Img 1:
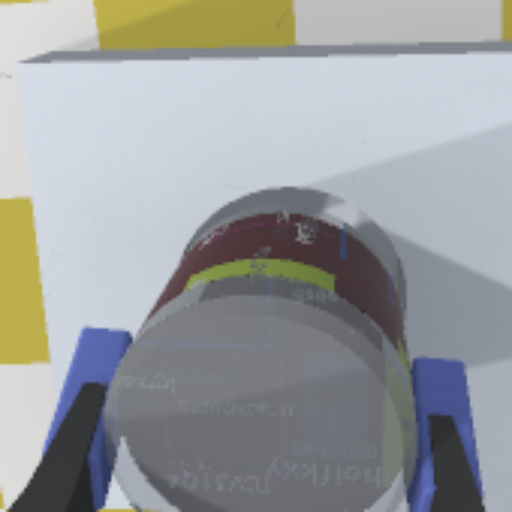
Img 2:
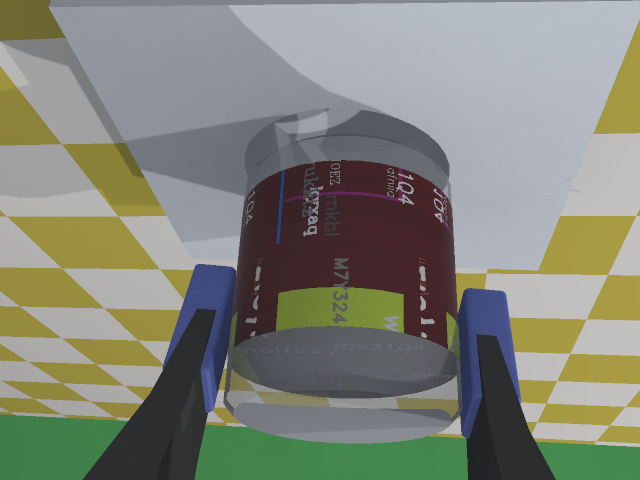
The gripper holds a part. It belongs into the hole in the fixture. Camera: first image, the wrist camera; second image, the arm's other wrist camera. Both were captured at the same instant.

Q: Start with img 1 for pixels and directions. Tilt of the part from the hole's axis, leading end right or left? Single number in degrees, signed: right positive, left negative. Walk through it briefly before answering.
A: Leading end at (284,314)
50 mm back along its center line: (255,447)
If it were straight, that would be at (271,450)
The difference has a component of 15.6 px left
At about 7.22 px/mm, that's 15.6 / 7.22 = 2.2 mm
Its rear end leans asin(2.2 / 50) = 3° that way, so its leading end points right
Answer: 3
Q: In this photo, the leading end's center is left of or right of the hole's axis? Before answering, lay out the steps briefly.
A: Leading end at (284,314), hole at (289,300)
Gap along the axis ≈ 4.8 mm
Pushed straight in, it lands at (285,305)
Its miss has a component of 3.7 px left
Scale that way ≈ 5.1 px/mm
Offset = 3.7 / 5.1 = 0.7 mm
Answer: left
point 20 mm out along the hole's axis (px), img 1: (285,341)
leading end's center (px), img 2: (347,188)
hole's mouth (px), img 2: (345,172)
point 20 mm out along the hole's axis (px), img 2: (339,252)
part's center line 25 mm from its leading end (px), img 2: (345,293)
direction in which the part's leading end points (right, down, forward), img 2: [0.04, -0.88, 0.46]
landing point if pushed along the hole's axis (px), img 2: (349,170)
